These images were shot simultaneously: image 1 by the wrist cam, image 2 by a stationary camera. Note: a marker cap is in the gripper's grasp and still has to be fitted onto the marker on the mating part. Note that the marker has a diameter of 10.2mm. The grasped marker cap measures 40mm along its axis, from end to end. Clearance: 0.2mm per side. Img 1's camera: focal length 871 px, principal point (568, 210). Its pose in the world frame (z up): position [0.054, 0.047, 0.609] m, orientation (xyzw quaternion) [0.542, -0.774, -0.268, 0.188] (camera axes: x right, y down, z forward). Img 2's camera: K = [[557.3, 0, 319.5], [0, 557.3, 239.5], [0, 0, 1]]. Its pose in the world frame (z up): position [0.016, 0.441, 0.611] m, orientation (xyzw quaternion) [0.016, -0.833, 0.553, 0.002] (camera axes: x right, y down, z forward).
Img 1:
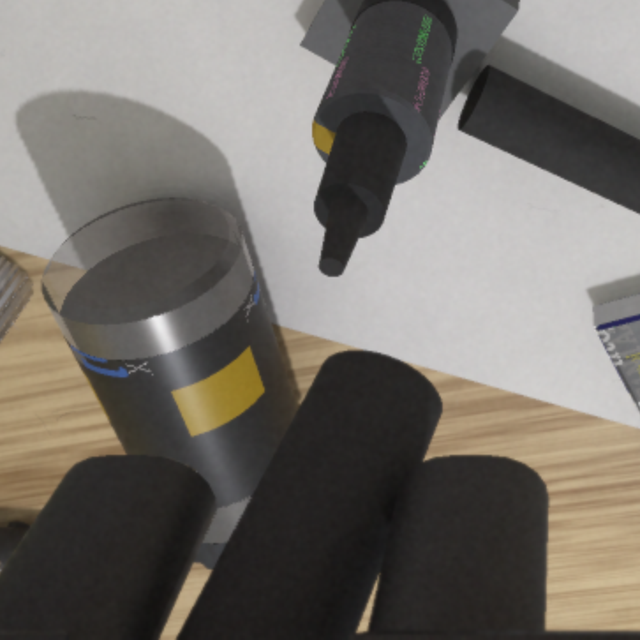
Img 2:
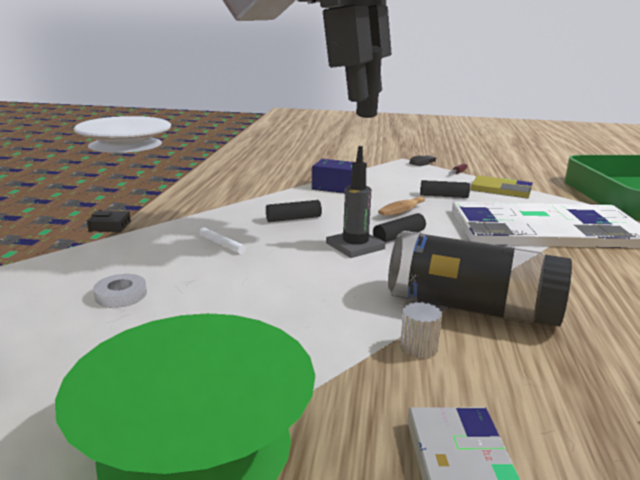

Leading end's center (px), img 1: (382, 389)
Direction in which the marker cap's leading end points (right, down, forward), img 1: [0.22, -0.66, 0.71]
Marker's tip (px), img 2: (360, 146)
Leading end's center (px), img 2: (366, 113)

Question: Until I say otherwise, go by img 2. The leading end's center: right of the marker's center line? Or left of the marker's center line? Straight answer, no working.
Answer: Right

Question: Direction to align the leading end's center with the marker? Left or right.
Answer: Left
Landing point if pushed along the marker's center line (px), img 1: (408, 269)
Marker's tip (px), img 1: (331, 267)
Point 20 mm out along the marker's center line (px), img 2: (362, 113)
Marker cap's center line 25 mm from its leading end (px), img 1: (270, 634)
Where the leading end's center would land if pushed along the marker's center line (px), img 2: (365, 143)

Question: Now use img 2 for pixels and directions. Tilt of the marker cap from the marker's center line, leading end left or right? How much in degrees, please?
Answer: Left, 1 degree
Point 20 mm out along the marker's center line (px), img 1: (289, 399)
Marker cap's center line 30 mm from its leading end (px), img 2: (369, 66)

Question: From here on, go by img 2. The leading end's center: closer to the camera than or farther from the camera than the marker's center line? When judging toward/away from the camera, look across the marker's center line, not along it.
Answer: Farther

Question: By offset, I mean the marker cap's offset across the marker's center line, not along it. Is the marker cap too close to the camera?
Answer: No.

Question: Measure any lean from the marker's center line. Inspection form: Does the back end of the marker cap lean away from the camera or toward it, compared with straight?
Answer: The back end leans 14° toward the camera.

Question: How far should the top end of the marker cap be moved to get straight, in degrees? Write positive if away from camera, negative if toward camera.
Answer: +14°
